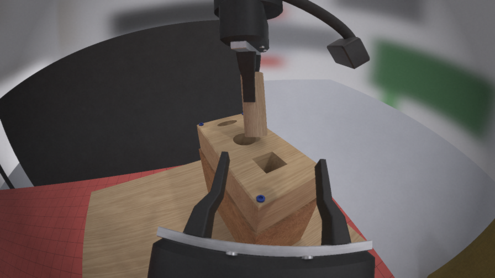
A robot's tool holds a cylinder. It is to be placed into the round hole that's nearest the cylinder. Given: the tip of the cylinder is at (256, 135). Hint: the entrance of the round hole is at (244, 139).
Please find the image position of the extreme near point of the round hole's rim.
(244, 145)
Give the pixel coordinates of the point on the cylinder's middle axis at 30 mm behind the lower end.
(254, 108)
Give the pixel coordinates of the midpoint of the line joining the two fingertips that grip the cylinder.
(251, 99)
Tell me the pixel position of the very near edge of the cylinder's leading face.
(256, 137)
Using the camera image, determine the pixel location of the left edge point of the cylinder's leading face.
(244, 136)
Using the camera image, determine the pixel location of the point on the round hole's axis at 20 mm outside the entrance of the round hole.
(244, 123)
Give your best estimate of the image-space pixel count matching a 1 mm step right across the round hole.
0.9
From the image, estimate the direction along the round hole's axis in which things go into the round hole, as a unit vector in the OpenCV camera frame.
[0.01, 0.85, 0.52]
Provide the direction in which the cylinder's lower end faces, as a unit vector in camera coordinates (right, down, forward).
[0.07, 0.99, 0.14]
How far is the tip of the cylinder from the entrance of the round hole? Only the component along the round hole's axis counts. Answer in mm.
8.6 mm
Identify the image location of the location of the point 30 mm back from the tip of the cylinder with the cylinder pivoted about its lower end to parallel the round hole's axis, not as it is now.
(256, 110)
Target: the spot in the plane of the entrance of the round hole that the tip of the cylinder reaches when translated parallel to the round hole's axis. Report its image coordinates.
(256, 141)
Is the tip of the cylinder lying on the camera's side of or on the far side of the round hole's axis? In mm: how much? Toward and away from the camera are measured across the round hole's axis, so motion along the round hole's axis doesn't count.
Hard to tell from this view: somewhere between 8.0 mm to the camera's side and 2.0 mm to the far side. I'd look again from closer, or from another side.
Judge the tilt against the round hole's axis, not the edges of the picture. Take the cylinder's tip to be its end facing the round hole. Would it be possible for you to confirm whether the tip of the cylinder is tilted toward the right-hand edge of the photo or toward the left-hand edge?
It is tilted toward the right-hand edge.
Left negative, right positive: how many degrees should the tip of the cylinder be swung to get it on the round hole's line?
-4°
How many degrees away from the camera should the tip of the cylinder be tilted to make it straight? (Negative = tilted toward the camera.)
23°
